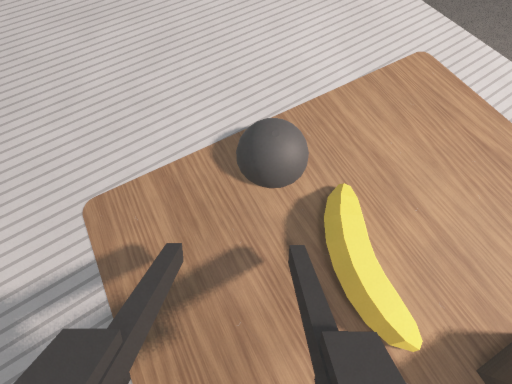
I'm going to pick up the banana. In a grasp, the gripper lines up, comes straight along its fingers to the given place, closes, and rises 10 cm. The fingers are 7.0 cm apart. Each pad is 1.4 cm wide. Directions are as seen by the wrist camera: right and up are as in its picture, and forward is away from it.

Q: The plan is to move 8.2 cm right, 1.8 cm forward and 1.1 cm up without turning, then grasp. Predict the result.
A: It's held firmly, and lifts cleanly.

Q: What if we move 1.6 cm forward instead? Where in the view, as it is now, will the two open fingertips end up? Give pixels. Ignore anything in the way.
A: (190, 245) and (285, 247)

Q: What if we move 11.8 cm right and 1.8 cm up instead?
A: (360, 223) and (465, 225)

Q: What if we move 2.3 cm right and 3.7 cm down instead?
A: (218, 307) and (323, 308)

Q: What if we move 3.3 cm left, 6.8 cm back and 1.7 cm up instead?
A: (29, 255) and (225, 258)

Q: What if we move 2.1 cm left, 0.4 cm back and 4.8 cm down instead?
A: (148, 328) and (257, 329)

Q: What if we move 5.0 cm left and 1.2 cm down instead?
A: (108, 269) and (214, 270)

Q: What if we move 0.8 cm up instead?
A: (183, 238) and (288, 240)
